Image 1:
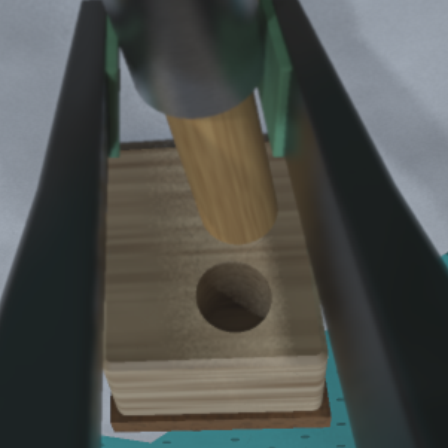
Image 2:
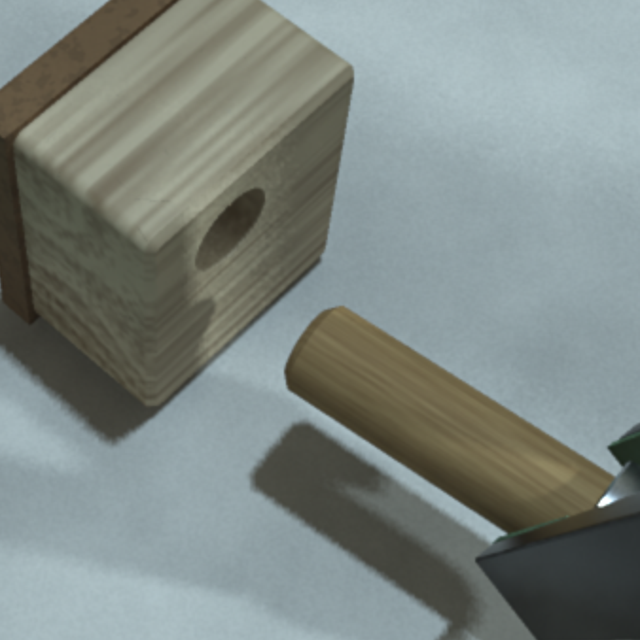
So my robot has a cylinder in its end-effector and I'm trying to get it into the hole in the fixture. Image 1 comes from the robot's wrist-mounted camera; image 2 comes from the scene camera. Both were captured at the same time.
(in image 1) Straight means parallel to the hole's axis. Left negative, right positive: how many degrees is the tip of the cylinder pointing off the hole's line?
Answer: 6.3°
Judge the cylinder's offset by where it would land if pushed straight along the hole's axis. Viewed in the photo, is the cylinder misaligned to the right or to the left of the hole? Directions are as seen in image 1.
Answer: Right
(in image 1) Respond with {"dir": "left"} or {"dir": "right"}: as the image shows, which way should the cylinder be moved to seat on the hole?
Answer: {"dir": "left"}
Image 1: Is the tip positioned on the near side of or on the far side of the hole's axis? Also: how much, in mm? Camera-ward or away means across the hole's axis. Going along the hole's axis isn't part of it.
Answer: 10 mm to the far side
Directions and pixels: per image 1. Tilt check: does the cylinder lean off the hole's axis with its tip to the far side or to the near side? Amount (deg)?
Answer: 0.5° to the far side
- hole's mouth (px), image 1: [233, 295]
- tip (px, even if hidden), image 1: [239, 212]
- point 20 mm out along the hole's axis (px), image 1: [230, 257]
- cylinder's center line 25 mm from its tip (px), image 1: [223, 154]
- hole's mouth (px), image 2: [230, 230]
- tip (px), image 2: [307, 342]
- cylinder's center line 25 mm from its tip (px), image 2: [426, 419]
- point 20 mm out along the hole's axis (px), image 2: [316, 297]
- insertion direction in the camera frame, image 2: [-0.71, -0.62, 0.34]
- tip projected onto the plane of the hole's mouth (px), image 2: [217, 270]
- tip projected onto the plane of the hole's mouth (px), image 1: [241, 256]
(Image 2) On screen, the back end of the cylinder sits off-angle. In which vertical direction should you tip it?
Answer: Down
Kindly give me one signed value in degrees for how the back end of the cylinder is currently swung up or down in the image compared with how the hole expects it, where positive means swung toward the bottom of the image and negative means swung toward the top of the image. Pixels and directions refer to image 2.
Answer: -5.8°
